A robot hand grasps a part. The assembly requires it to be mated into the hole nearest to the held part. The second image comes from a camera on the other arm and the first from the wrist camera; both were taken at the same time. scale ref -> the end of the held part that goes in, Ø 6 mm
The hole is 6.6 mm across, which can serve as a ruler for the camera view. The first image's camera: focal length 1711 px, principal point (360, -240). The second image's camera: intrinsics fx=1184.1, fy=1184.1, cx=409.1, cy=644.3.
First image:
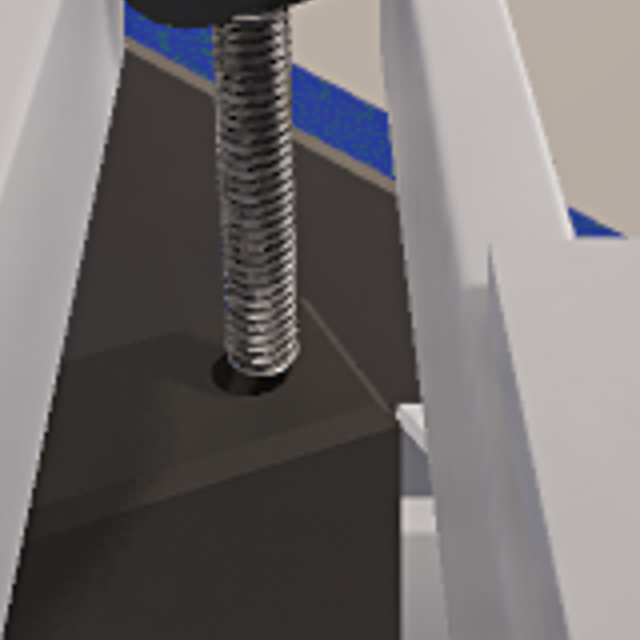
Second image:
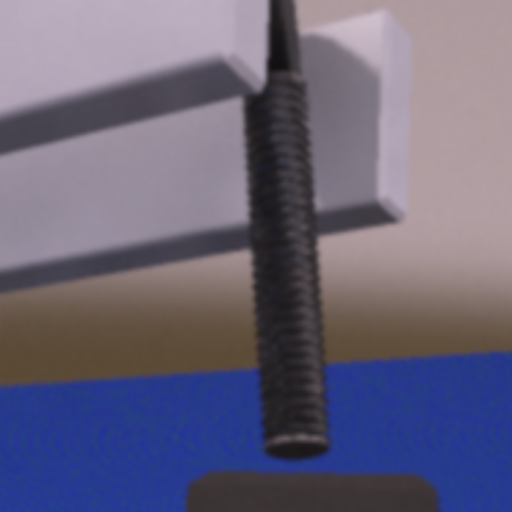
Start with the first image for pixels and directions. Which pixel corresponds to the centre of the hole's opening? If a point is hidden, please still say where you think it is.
(250, 371)
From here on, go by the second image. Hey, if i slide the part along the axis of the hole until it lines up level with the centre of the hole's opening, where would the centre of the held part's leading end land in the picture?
(295, 491)
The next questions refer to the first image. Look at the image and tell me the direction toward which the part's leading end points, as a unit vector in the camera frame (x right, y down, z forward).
[0.01, 0.92, 0.38]
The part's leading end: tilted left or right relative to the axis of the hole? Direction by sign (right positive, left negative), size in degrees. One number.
+1
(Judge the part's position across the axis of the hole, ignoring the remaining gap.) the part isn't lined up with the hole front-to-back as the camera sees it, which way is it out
forward, toward the camera
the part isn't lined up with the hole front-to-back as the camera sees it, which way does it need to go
back, away from the camera
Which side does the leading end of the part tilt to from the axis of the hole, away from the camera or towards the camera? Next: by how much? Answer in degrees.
Away, 6°
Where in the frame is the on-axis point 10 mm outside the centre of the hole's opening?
(247, 265)
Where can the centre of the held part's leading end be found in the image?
(262, 353)
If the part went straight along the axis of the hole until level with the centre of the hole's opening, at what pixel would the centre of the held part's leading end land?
(263, 390)
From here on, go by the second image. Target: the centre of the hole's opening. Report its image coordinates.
(328, 492)
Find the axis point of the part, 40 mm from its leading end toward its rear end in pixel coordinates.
(270, 16)
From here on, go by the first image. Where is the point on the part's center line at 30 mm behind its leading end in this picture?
(251, 35)
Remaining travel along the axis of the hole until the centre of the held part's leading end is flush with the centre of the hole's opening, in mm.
3.5 mm
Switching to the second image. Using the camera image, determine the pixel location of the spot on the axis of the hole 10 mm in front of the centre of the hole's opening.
(332, 376)
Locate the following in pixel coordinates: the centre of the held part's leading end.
(297, 451)
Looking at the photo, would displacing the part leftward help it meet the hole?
No
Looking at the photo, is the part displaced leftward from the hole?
Yes
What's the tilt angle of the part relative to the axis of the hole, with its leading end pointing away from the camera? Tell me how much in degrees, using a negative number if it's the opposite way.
-4
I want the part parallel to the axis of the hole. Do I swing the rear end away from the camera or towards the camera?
Towards
